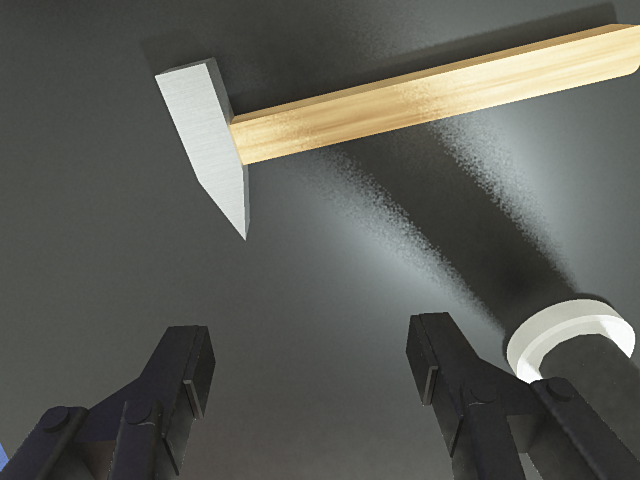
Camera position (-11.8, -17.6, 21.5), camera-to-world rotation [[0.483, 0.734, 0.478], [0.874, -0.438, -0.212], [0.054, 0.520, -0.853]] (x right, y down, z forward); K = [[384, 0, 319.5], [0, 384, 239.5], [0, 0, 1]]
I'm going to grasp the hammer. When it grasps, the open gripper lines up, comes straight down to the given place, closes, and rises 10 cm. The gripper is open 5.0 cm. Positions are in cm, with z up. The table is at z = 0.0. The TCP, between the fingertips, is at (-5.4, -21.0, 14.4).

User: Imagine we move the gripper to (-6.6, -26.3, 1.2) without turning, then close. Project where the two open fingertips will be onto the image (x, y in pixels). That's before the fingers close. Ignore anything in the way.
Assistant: (166, 189) and (255, 186)

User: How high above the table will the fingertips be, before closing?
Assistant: 1.2 cm

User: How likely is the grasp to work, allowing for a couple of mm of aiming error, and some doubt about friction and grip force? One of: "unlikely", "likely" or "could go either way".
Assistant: likely

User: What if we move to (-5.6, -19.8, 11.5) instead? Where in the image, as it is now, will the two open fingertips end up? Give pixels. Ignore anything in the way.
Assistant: (255, 254) and (415, 247)

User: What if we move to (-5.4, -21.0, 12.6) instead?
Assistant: (223, 296) and (392, 288)

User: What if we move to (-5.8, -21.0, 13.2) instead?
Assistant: (210, 302) and (389, 293)

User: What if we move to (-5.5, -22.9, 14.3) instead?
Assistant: (152, 363) and (340, 352)
